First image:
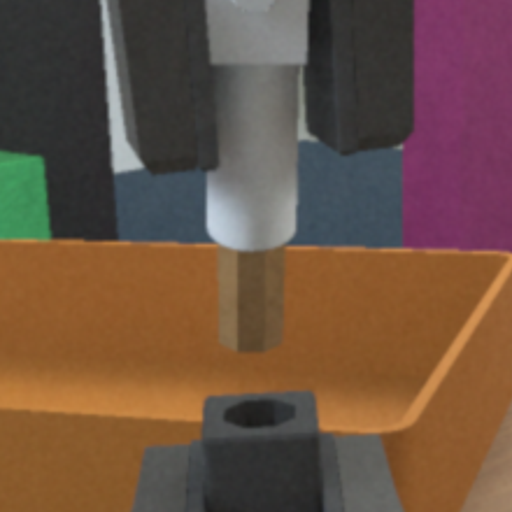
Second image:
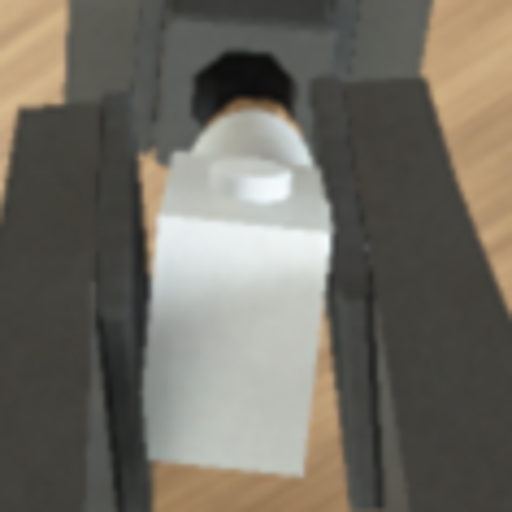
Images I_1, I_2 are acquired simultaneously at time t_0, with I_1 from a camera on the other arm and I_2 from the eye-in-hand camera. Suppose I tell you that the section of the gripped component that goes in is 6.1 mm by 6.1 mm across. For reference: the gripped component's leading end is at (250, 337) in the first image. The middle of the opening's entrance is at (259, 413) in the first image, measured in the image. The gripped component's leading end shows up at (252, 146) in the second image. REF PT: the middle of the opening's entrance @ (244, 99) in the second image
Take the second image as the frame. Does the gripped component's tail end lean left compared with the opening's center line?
Yes
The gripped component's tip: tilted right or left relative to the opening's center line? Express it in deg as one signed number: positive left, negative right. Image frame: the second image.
-2
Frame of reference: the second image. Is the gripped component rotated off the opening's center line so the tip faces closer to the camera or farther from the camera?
Farther
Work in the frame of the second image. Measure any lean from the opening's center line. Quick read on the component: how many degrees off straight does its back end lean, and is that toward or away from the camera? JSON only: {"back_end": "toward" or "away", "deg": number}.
{"back_end": "toward", "deg": 9}
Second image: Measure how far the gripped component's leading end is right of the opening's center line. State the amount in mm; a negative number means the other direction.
0
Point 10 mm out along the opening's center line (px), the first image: (254, 316)
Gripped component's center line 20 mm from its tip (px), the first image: (252, 135)
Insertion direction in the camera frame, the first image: [0.07, 0.90, 0.44]
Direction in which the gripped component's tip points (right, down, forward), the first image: [0.01, 0.82, 0.57]
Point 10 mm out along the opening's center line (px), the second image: (246, 158)
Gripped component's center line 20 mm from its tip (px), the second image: (244, 230)
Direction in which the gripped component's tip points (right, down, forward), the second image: [0.05, -0.27, 0.96]
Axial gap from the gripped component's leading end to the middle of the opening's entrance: 8 mm
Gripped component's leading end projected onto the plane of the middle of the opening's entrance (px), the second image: (250, 99)
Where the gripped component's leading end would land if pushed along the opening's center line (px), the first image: (255, 413)
